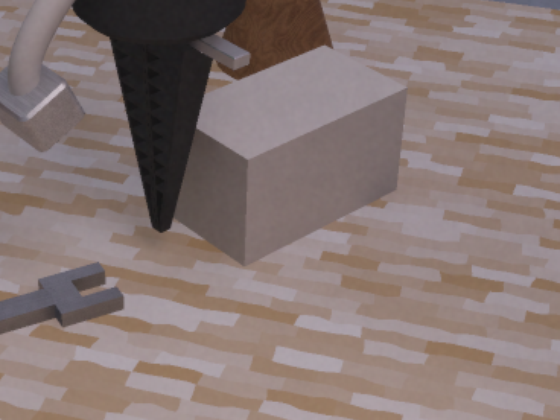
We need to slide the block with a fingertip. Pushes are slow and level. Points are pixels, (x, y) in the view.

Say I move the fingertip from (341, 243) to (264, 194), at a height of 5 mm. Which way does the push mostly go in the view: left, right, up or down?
left

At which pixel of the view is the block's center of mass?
(286, 151)

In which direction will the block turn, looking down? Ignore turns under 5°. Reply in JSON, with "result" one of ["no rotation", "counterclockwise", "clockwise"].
{"result": "clockwise"}
